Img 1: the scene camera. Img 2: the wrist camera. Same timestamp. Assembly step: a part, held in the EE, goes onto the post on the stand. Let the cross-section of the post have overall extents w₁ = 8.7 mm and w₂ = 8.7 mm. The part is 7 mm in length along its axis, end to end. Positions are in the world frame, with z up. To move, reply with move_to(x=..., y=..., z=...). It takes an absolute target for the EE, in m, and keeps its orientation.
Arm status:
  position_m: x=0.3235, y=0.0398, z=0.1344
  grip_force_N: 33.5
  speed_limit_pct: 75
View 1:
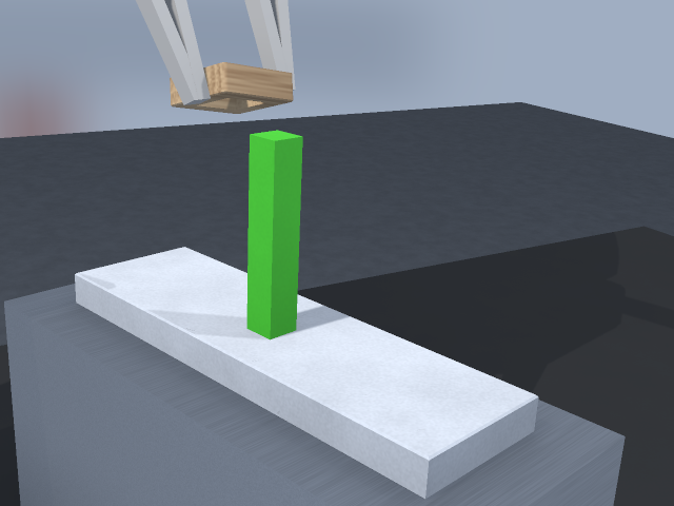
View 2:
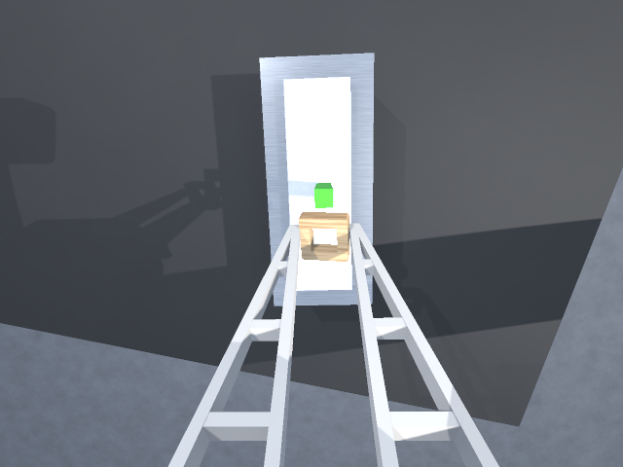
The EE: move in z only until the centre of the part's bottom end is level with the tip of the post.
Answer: move_to(x=0.3235, y=0.0398, z=0.1294)
